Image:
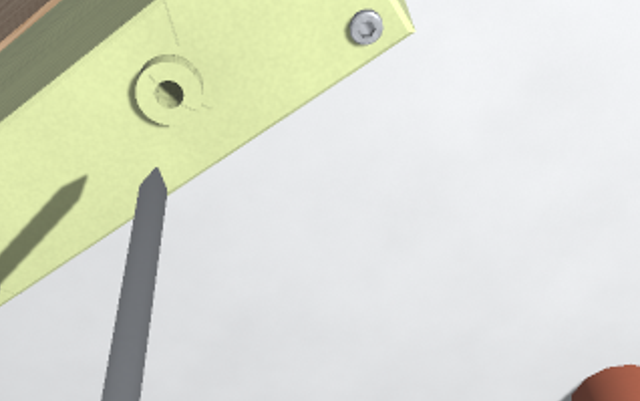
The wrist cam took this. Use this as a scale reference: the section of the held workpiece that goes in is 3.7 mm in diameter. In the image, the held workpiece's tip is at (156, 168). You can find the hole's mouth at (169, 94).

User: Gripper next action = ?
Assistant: It's lined up and straight, so guide it straight in.
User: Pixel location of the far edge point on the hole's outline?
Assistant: (166, 108)
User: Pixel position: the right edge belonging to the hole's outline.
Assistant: (183, 97)
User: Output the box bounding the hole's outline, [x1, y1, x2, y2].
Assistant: [154, 80, 183, 108]
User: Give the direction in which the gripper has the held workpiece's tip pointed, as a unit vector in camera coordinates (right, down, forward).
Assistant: [0.00, -0.69, 0.73]
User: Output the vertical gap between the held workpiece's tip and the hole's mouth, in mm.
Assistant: 22.4
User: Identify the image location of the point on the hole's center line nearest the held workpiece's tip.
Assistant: (156, 169)
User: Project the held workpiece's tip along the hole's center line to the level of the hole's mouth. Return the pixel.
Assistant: (169, 93)
